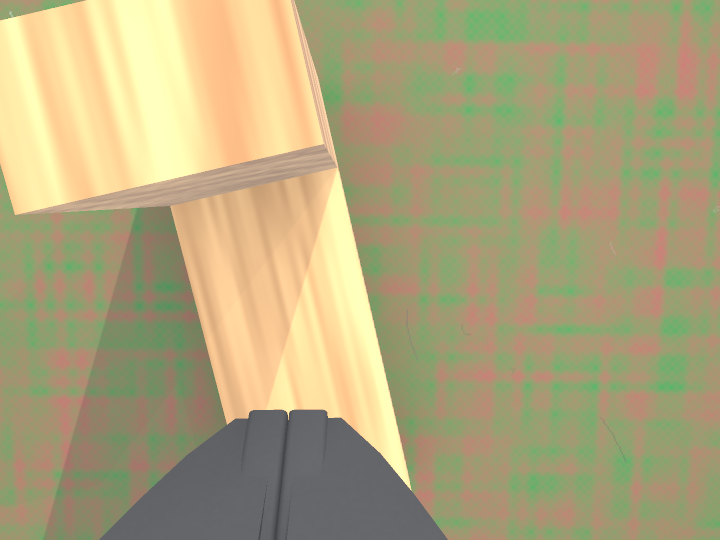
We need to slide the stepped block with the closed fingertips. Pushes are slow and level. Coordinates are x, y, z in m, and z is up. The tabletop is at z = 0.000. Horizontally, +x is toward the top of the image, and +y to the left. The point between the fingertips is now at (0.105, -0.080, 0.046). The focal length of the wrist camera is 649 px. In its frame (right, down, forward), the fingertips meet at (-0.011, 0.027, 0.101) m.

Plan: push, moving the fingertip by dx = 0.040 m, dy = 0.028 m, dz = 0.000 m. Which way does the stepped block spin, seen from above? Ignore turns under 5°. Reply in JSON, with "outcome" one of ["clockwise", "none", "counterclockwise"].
{"outcome": "clockwise"}

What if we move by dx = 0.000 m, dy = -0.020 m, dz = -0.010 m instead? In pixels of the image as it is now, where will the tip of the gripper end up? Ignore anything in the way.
(412, 420)

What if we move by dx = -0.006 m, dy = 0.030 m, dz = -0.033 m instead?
(159, 411)

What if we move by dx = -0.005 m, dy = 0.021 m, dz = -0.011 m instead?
(178, 447)

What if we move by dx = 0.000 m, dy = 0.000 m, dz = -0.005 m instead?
(294, 430)

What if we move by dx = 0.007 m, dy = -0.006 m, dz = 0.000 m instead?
(326, 401)
